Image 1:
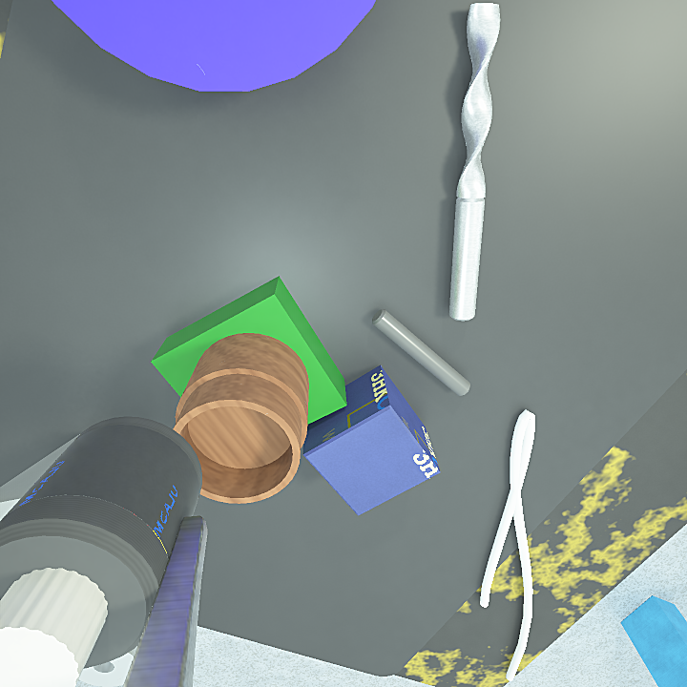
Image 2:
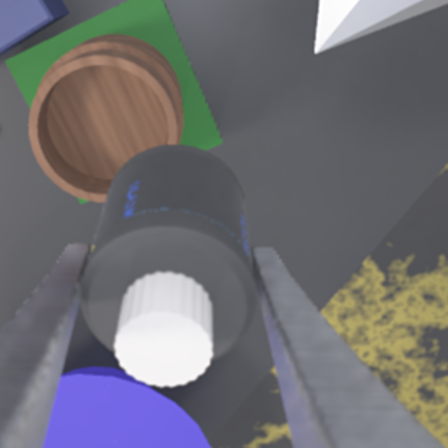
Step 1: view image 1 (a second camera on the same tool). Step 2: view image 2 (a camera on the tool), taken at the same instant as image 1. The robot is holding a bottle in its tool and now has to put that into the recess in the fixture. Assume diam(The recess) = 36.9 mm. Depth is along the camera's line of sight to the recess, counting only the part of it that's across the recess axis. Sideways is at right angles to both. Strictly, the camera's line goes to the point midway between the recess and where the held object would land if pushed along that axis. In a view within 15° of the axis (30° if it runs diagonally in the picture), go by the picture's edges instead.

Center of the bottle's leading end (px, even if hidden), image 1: [137, 472]
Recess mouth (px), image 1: [235, 454]
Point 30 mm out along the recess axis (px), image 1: [217, 528]
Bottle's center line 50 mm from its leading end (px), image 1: [38, 638]
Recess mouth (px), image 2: [102, 132]
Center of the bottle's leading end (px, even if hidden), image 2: [175, 204]
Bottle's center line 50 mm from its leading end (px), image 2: [165, 330]
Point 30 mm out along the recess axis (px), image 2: [89, 162]
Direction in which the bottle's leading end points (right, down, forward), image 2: [0.06, -0.50, 0.86]
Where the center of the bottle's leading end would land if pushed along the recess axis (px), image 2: [175, 179]
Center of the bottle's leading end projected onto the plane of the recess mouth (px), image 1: [160, 425]
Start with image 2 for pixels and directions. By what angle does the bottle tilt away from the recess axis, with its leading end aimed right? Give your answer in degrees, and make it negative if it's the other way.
0.9
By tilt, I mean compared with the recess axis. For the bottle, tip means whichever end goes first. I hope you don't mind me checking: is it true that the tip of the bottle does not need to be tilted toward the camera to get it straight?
Yes
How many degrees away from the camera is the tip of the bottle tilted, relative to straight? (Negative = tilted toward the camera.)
-8.3°
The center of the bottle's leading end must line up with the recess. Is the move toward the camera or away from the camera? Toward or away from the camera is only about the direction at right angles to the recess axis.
Toward
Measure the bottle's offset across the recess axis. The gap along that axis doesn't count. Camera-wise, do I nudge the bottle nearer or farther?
nearer
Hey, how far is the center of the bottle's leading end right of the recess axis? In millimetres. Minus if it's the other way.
23
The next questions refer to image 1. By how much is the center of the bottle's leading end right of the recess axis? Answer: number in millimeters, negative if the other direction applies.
-24
